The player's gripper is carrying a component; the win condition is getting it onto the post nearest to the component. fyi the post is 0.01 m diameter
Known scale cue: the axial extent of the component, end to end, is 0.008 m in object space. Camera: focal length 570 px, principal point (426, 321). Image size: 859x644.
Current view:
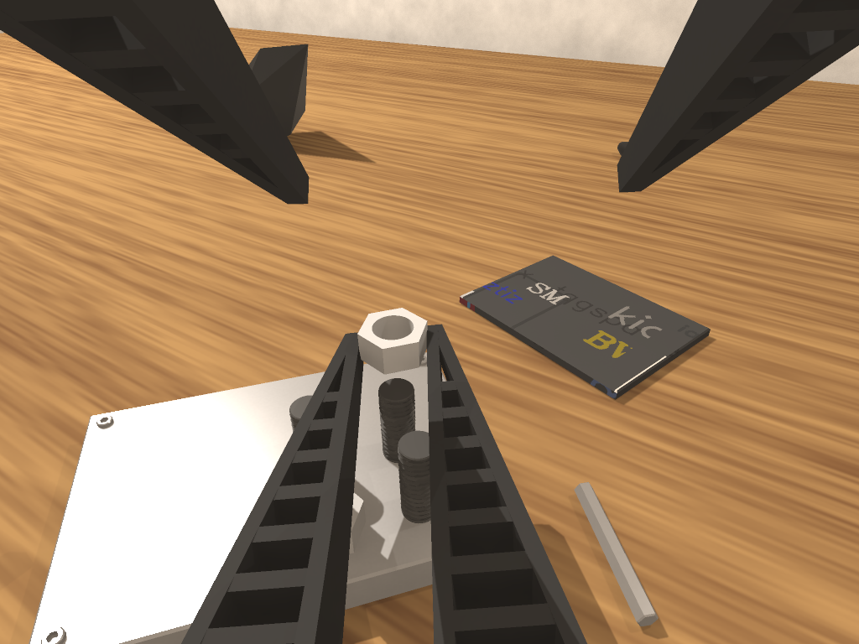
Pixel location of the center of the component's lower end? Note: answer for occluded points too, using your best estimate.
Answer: (394, 353)

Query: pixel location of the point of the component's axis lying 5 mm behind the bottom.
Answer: (393, 338)

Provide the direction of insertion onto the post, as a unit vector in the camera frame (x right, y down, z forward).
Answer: [0.01, 0.83, 0.56]

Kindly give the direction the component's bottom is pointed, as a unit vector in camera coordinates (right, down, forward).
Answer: [0.02, 0.82, 0.58]

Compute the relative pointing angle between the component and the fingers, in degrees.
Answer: 92

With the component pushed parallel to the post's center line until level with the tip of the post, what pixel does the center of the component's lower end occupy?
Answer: (395, 379)

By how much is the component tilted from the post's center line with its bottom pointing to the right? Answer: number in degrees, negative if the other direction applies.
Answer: 0

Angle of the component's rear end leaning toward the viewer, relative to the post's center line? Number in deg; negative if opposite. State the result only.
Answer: 1

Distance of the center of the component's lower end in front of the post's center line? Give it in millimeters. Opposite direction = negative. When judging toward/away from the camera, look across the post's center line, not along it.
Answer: -4

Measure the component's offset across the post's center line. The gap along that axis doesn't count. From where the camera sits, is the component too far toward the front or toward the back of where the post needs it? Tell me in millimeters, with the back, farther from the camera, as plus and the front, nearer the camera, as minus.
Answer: +4 mm
